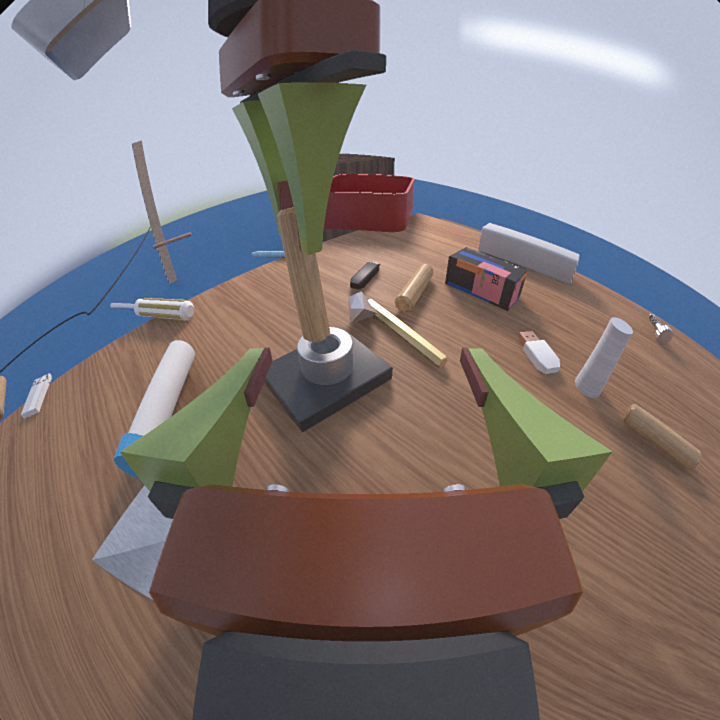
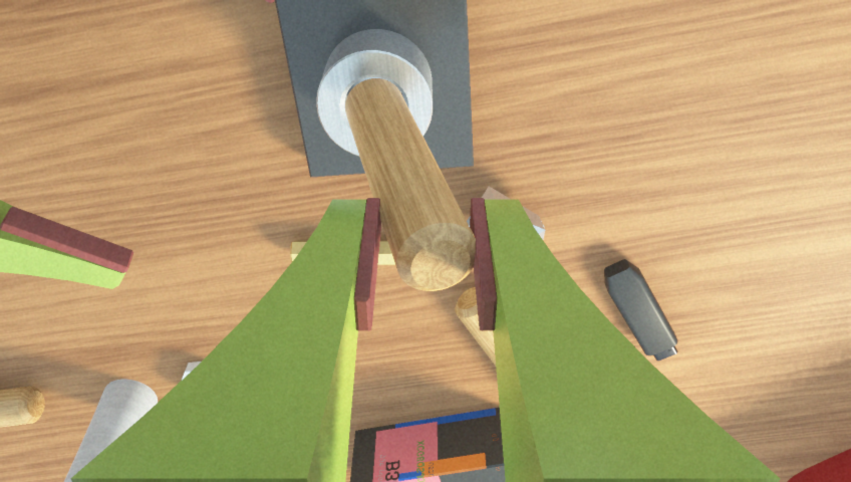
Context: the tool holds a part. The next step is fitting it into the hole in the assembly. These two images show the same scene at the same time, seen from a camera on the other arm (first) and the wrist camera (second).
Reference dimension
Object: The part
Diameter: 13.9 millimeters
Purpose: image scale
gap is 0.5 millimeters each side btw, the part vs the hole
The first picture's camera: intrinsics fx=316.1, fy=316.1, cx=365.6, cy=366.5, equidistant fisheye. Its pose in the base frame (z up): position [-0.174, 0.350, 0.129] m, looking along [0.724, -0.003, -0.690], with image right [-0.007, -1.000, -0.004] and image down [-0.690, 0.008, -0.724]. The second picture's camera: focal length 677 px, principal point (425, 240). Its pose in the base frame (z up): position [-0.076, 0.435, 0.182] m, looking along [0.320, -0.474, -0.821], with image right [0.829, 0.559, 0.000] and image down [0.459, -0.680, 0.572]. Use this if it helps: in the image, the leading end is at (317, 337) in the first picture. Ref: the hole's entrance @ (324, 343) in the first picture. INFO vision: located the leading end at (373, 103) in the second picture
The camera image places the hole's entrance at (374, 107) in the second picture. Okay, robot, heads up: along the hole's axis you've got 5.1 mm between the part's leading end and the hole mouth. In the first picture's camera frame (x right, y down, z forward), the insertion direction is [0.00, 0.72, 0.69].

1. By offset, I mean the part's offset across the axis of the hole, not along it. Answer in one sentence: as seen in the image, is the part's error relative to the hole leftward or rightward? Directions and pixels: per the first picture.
Its error is leftward.

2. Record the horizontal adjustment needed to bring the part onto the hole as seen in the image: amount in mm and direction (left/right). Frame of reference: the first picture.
3.2 mm right

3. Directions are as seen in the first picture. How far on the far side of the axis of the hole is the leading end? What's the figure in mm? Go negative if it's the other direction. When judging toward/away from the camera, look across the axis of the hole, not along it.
-1.3

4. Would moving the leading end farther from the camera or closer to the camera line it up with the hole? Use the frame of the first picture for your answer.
Farther

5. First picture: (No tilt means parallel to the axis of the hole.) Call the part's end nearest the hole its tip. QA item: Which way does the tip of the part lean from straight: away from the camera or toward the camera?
The tip leans 12.6° toward the camera.

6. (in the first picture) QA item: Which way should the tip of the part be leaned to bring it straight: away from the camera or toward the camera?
The tip should be leaned 12.6° away from the camera.

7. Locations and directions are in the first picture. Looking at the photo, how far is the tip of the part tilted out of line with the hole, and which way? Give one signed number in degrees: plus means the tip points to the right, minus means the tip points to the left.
4.6°

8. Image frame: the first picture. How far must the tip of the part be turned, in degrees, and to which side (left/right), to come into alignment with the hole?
4.6 degrees, left
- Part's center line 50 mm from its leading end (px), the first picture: (297, 239)
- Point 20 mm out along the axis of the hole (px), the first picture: (320, 310)
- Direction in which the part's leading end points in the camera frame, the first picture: [0.12, 0.84, 0.53]
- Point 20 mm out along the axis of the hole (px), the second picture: (368, 144)
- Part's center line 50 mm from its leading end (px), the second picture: (420, 216)
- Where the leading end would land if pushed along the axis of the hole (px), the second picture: (374, 94)
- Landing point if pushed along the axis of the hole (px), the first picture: (318, 345)

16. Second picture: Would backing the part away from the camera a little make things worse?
No

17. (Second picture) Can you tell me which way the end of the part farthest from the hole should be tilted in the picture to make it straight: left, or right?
Left
